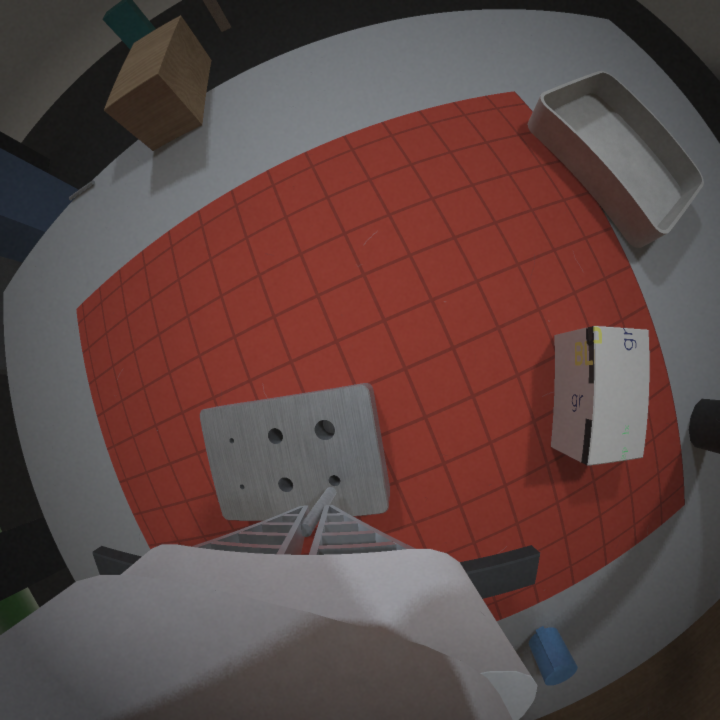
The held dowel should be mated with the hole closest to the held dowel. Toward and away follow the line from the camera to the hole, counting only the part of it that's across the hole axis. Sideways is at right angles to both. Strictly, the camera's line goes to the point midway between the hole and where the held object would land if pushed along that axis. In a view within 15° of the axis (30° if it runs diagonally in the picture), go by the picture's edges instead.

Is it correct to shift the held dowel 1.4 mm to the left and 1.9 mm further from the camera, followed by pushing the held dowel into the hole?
No. That move goes the wrong way. Tilt the held dowel's back end 3° further from the camera, pivoting on its tip. Move the held dowel 1.4 mm to the left and 1.9 mm nearer to the camera. Then guide it straight in.

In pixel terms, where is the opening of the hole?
[334, 480]

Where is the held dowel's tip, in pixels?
[331, 491]

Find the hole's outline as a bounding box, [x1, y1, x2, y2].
[328, 475, 340, 486]

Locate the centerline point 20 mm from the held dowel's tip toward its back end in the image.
[321, 505]

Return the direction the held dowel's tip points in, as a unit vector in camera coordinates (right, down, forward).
[0.11, 0.09, 0.99]

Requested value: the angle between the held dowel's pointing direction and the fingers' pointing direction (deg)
9°

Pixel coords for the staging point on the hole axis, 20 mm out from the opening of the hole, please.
[325, 494]

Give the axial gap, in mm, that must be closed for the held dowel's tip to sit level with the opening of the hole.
10.1 mm

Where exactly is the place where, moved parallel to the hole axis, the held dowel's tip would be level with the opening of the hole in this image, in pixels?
[335, 484]

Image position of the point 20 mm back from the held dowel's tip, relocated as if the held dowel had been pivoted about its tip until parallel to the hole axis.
[321, 508]
